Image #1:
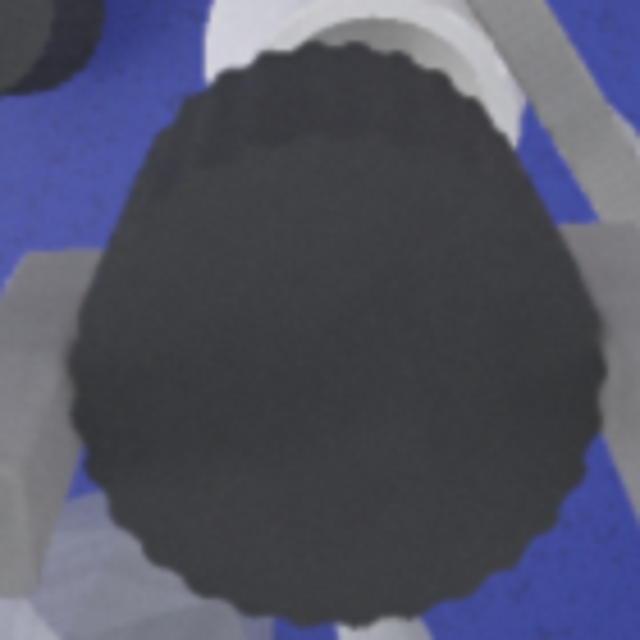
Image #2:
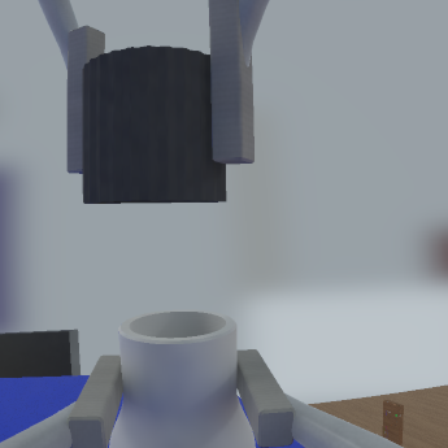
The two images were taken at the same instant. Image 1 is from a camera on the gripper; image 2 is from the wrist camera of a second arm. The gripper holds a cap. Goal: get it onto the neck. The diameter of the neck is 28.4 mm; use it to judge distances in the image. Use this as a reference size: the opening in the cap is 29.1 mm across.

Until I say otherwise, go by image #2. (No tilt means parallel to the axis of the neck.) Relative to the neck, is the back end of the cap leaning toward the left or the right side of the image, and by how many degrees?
Toward the right side, 2 degrees

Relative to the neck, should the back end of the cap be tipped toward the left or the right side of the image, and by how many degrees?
Toward the left side, 2 degrees

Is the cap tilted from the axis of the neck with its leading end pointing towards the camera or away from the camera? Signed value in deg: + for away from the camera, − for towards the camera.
-1

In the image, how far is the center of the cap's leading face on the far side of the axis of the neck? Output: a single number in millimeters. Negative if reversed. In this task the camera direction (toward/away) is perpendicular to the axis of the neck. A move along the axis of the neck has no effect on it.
1.2

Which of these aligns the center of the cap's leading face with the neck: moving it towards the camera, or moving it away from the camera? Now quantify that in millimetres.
Towards, 1.2 mm
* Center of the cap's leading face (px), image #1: (330, 242)
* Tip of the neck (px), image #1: (374, 134)
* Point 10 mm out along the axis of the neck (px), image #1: (376, 162)
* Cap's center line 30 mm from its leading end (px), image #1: (337, 386)
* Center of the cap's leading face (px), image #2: (154, 201)
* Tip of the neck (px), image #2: (177, 323)
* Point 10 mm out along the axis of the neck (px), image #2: (175, 282)
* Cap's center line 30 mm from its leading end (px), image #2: (153, 77)
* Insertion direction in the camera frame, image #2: [0.05, 0.97, 0.25]
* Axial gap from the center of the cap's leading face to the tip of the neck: 28.9 mm
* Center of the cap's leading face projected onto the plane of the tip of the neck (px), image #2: (160, 322)
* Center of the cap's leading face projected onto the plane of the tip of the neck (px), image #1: (333, 146)
